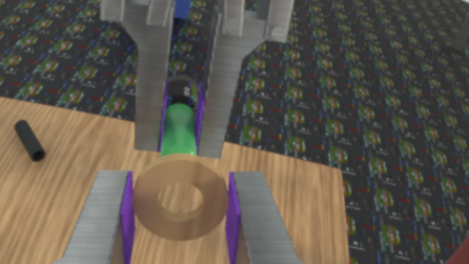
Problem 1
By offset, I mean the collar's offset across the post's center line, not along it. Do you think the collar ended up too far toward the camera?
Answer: Yes
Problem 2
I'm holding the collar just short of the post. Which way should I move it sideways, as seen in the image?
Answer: Left.
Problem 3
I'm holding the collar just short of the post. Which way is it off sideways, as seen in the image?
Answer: Right.
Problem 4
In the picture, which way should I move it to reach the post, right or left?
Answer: left
